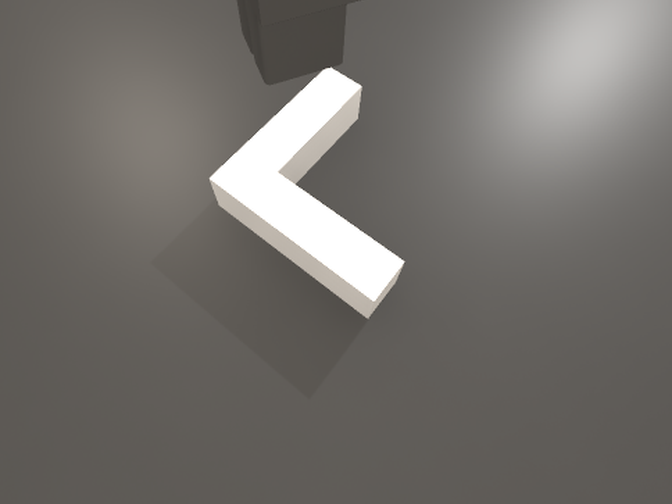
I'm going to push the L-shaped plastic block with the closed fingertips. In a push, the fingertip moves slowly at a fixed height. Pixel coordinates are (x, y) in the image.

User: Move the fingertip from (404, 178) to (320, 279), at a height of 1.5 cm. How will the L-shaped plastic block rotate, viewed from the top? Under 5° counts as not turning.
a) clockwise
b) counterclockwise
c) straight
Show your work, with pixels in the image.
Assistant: In the image, it goes mostly down.
The center of mass is at (303, 186). Projected to the push's height, it's at (303, 181).
The push's line passes right of the center of mass.
Pushing down, right of the center of mass, turns it clockwise.
Answer: a
